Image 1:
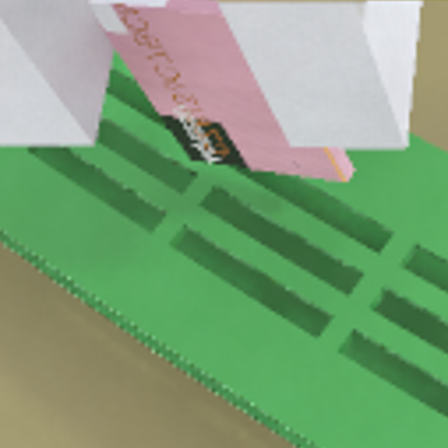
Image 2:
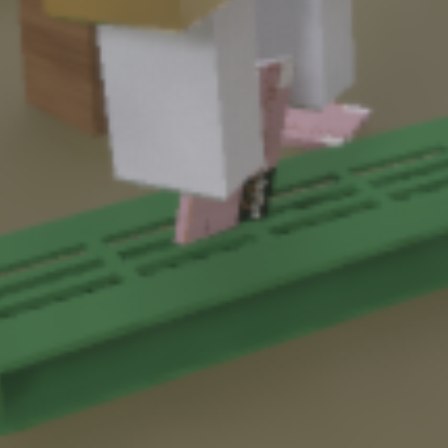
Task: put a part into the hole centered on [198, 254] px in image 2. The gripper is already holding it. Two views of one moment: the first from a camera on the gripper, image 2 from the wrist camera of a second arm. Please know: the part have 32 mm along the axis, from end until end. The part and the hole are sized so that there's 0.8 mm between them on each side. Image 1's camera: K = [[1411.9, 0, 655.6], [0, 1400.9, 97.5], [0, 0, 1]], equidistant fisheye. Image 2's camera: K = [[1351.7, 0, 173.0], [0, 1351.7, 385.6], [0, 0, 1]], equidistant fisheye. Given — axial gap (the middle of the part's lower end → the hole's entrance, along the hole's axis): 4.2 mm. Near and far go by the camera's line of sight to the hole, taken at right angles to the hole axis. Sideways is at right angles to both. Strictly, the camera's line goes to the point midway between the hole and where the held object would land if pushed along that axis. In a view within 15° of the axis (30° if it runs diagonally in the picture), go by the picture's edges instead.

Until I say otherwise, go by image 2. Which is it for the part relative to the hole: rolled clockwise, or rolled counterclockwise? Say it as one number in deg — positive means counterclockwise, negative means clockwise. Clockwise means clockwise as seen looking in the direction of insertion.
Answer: +17

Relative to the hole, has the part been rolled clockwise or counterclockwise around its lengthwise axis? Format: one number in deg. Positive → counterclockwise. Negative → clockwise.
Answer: +17

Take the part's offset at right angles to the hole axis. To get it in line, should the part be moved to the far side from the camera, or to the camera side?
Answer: To the camera side, 2.6 mm.

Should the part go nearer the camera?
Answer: Yes

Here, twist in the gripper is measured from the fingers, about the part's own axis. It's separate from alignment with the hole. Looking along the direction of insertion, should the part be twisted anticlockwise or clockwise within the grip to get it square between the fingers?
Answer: anticlockwise

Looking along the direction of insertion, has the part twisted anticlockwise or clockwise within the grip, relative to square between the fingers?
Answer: clockwise
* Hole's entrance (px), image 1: (309, 198)
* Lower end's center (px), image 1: (270, 165)
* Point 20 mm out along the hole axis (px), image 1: (266, 120)
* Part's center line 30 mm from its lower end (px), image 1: (177, 13)
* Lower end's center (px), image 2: (222, 227)
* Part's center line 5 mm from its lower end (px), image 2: (226, 203)
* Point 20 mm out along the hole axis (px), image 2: (196, 156)
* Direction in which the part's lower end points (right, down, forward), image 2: [-0.13, 0.83, 0.54]
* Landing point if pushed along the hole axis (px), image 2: (222, 247)
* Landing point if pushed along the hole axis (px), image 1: (279, 180)

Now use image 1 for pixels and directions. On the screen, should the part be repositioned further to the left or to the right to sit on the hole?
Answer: It should be repositioned further to the right.

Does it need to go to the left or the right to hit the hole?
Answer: right
